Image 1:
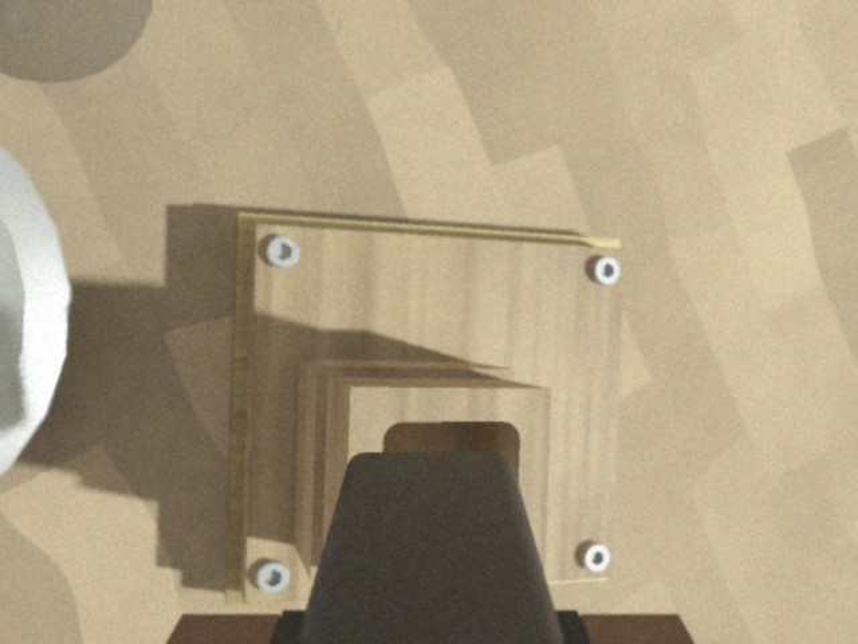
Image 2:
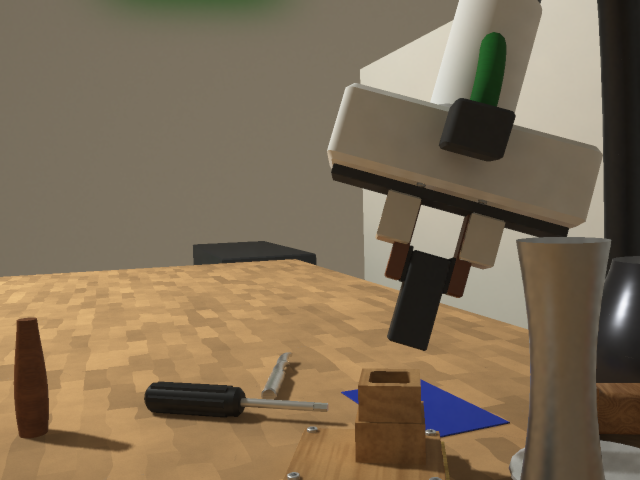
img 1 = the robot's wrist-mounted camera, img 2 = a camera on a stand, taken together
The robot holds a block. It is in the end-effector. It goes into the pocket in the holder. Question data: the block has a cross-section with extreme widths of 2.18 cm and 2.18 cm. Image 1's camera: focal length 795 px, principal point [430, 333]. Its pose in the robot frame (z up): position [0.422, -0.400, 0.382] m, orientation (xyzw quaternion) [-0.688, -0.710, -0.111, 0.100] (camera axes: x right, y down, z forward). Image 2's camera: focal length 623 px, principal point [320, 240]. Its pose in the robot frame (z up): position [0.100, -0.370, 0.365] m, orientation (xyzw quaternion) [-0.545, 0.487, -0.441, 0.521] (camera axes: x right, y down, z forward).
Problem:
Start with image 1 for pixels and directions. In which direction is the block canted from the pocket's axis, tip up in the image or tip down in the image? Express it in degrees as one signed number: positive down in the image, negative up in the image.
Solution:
-9.6

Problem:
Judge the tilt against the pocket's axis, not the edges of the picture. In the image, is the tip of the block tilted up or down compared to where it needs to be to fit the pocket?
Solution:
up

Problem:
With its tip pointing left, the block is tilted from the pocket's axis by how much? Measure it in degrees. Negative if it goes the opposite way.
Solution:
-16.9

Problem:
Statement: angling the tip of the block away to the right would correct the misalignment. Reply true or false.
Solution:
false

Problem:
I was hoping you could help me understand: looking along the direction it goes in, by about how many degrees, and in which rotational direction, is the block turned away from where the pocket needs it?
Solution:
3.4° counterclockwise

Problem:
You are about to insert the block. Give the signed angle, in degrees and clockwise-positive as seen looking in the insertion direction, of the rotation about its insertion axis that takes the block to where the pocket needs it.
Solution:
+3.4°
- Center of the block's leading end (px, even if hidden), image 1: [430, 527]
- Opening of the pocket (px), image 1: [451, 493]
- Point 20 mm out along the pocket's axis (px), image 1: [498, 525]
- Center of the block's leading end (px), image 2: [405, 344]
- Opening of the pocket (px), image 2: [389, 377]
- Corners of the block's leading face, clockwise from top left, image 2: [387, 338], [421, 348], [425, 351], [389, 340]
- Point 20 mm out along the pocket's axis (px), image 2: [389, 342]
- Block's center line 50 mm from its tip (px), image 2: [429, 259]
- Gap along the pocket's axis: 19 mm
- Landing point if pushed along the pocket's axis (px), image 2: [406, 377]
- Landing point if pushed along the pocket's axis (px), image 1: [395, 497]
